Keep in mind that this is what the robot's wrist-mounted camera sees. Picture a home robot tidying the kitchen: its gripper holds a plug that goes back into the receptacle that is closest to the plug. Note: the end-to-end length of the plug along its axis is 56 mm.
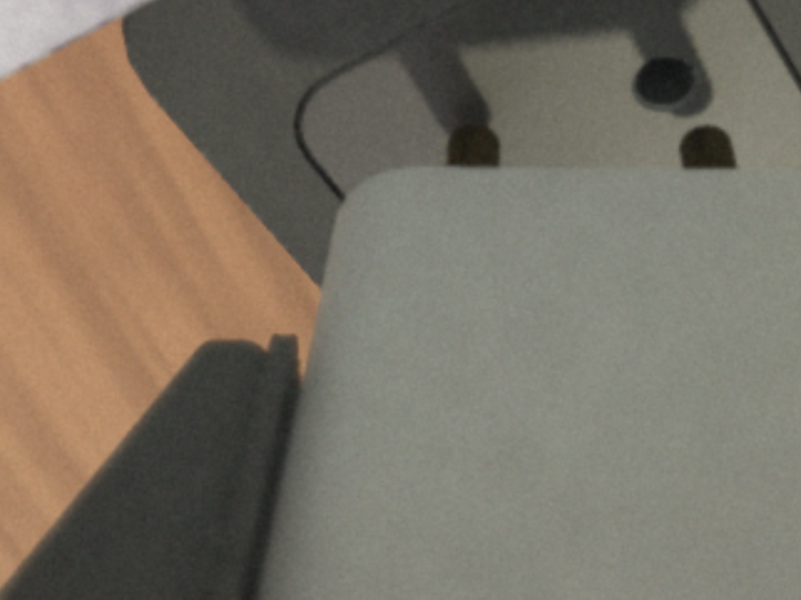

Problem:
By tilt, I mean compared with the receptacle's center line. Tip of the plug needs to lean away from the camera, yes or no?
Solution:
No

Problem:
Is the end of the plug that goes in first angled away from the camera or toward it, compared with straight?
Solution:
away

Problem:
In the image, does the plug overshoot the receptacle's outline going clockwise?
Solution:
Yes.

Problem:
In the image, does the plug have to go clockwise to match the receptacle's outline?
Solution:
No.

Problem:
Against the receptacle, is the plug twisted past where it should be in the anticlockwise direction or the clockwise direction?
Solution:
clockwise

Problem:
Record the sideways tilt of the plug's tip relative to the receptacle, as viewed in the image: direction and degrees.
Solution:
Right, 4°

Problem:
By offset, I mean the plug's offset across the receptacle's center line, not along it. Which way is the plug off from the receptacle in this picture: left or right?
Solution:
right

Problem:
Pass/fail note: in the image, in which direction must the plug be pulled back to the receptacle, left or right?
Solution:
Left

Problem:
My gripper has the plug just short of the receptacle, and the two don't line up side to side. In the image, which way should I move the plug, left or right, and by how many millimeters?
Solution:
Left, 2 mm
